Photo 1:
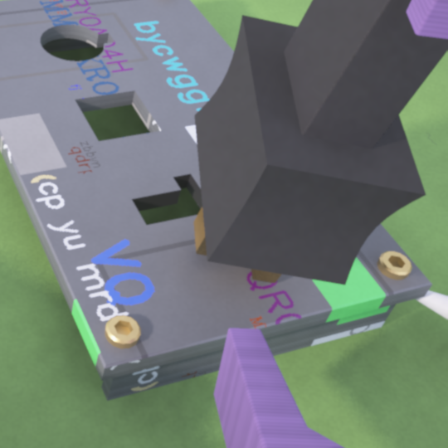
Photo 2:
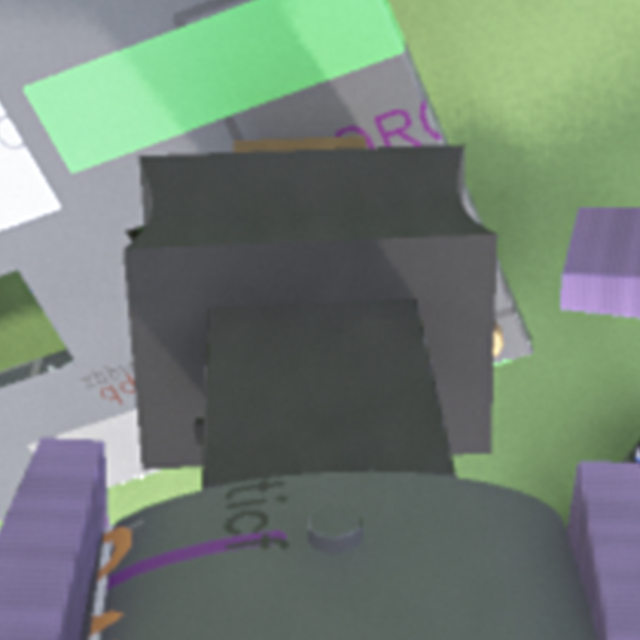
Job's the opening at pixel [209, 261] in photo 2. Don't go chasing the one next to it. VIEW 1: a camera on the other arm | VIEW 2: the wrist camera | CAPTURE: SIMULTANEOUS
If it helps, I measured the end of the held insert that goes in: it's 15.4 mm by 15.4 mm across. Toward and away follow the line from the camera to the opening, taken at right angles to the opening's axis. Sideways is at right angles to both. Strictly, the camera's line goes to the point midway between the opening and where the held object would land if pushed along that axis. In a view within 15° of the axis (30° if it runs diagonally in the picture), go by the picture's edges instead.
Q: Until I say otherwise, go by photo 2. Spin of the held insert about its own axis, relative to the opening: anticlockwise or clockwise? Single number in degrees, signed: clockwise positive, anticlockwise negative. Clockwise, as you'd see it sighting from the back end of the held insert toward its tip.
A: 22

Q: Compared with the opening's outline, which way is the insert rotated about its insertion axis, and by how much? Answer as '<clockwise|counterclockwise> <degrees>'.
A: clockwise 22

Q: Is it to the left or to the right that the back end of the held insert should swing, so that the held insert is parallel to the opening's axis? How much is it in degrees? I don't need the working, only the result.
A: 3 degrees left

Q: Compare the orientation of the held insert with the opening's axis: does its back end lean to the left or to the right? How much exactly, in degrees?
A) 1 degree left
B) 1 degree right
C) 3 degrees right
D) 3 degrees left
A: C

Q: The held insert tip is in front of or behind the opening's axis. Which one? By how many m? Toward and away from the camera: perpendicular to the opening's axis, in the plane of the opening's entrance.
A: 0.012 m in front

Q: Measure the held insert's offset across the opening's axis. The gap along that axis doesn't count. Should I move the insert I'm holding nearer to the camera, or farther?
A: I should move it farther.

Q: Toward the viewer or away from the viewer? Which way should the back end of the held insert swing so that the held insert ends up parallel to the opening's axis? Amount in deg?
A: 8 degrees away

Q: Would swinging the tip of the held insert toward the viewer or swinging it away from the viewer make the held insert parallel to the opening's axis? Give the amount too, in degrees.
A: 8 degrees toward
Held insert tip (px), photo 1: (231, 245)
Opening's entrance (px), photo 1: (173, 205)
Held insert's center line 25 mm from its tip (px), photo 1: (287, 159)
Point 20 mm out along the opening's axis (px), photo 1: (193, 129)
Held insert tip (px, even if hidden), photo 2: (300, 196)
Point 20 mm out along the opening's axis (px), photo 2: (193, 357)
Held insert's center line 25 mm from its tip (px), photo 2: (309, 289)
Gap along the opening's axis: 0.002 m
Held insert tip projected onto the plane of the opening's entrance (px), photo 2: (301, 189)
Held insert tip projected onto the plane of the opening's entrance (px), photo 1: (229, 251)

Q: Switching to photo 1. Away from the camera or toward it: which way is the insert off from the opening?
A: toward
